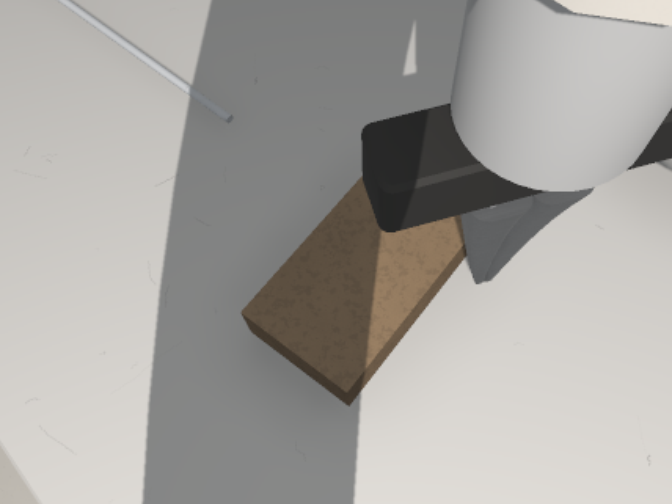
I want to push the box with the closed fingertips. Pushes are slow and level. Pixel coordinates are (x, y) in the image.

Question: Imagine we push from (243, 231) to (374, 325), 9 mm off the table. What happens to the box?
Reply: It slides, and turns counterclockwise by about 40° (seen from above).
